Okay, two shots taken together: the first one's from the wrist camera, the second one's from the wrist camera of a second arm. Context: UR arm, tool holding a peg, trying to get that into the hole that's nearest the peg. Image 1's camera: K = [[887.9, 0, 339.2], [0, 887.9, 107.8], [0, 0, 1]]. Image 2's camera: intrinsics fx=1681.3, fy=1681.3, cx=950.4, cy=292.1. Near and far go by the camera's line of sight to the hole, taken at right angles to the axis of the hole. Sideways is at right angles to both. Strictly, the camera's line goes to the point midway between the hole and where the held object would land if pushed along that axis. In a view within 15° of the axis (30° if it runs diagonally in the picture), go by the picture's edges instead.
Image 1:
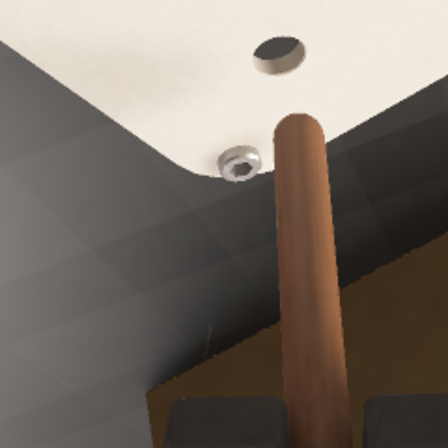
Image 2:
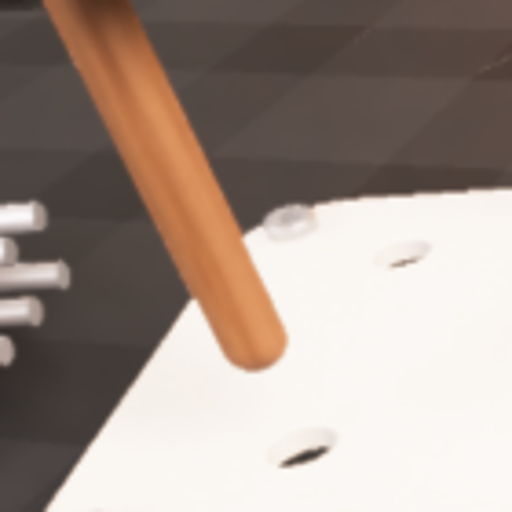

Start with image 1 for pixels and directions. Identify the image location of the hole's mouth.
[278, 56]
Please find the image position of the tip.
[297, 118]
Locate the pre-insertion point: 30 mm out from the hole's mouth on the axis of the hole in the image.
[358, 307]
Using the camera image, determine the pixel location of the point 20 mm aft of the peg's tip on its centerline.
[309, 299]
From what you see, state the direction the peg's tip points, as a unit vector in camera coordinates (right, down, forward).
[-0.08, -0.77, 0.63]
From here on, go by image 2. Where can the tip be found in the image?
[267, 367]
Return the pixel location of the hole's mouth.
[301, 444]
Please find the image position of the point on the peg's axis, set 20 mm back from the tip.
[154, 138]
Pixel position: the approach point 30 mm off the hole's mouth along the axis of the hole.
[188, 114]
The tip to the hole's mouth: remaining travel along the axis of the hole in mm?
8.1 mm
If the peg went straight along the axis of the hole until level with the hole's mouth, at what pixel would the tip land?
[295, 449]
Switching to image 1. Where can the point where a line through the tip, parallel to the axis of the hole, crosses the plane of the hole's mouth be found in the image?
[279, 61]
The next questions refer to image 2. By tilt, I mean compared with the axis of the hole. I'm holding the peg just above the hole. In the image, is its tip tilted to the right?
Yes
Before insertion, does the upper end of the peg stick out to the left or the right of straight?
left
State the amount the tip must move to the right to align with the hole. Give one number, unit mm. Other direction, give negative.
0.5
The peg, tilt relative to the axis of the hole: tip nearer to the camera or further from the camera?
nearer
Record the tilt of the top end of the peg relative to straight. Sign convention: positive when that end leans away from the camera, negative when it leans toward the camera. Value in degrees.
8.6°
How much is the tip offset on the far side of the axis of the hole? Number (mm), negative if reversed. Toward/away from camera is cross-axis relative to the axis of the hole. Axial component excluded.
-0.4
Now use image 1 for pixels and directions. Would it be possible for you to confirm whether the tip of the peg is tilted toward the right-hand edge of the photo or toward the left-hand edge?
It is tilted toward the right-hand edge.
